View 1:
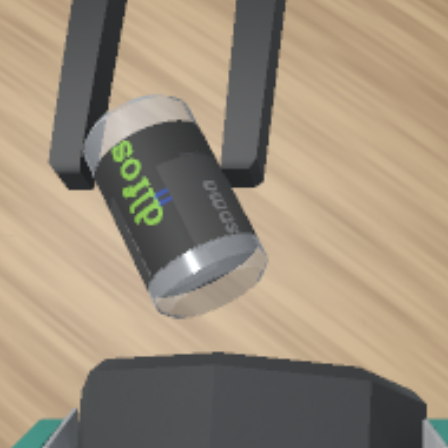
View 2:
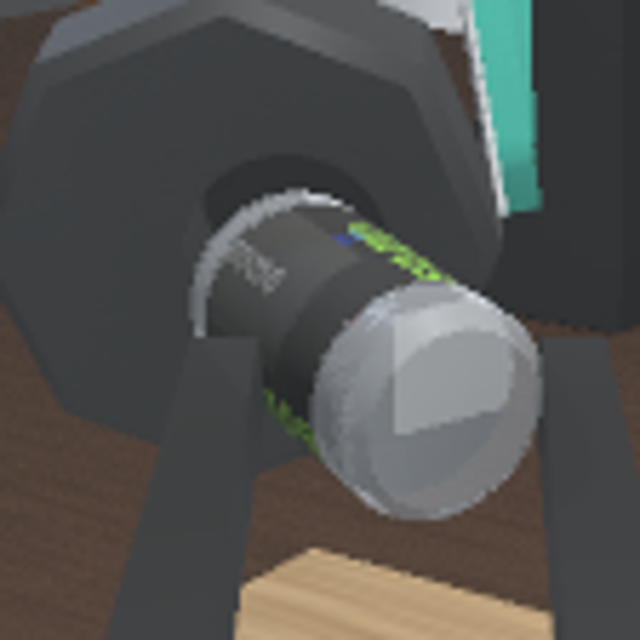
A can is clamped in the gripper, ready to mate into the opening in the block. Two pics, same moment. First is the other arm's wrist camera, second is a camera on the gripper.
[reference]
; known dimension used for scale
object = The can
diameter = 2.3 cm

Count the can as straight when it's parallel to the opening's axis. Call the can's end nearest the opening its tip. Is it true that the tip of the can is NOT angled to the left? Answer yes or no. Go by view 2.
no

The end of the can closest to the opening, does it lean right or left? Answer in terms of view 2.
It leans left.

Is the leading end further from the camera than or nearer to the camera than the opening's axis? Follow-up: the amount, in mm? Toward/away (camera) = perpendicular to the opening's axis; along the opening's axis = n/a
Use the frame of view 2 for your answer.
2.9 mm nearer

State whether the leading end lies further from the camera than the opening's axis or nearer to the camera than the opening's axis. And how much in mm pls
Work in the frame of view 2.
2.9 mm nearer

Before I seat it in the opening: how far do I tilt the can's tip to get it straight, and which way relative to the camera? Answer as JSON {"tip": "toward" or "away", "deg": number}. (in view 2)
{"tip": "toward", "deg": 8.2}

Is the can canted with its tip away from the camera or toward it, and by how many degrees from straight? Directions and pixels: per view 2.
Tip away from the camera, 8.2°
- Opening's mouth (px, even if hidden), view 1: x=214, y=382
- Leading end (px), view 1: x=217, y=293
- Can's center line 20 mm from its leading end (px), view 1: x=173, y=205
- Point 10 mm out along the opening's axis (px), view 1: x=218, y=330
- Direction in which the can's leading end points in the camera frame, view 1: [0.43, 0.88, -0.18]
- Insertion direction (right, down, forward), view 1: [-0.06, 0.99, -0.15]
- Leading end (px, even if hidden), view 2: x=278, y=284
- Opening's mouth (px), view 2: x=288, y=249
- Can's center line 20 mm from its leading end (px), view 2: x=359, y=347
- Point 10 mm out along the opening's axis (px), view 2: x=282, y=284
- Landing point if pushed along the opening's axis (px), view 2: x=288, y=227
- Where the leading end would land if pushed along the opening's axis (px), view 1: x=211, y=379

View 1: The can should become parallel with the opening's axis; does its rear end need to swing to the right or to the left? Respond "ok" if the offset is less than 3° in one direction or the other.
Right

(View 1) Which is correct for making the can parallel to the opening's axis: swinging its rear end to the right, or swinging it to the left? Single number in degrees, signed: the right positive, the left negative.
29.2
